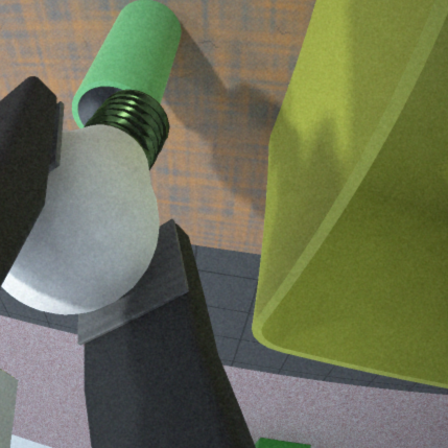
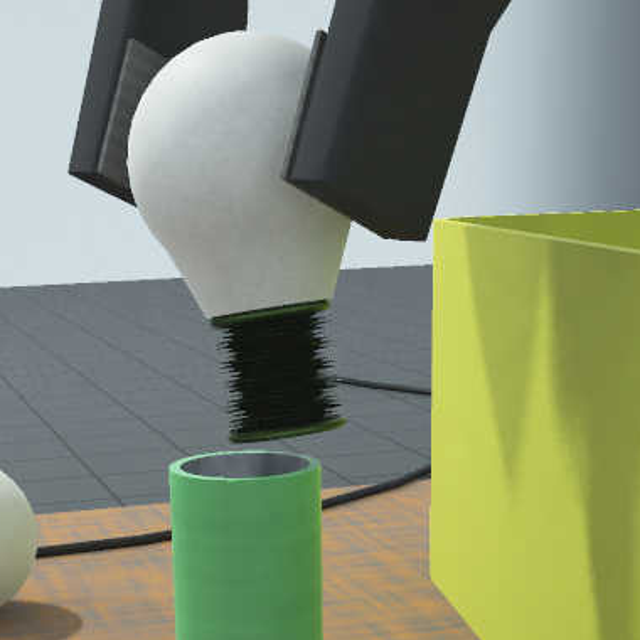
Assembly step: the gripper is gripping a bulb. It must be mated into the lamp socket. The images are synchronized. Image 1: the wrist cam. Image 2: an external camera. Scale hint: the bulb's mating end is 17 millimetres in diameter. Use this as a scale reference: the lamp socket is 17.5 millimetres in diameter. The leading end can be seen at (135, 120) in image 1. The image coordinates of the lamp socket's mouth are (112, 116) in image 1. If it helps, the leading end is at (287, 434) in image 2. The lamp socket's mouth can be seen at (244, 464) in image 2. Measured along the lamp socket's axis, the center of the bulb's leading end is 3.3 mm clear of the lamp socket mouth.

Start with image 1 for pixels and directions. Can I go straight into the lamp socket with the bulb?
Not yet. Swing the bulb's rear end 8° to the right and 6° further from the camera, pivoting on its leading end. Move the bulb 5 mm to the left and 4 mm further from the camera. Then guide it straight in.
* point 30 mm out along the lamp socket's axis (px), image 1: (72, 207)
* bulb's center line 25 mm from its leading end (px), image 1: (93, 184)
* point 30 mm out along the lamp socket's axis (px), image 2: (238, 235)
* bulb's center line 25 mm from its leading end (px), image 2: (260, 248)
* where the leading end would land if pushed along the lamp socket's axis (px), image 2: (287, 458)
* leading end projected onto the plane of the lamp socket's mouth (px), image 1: (138, 111)
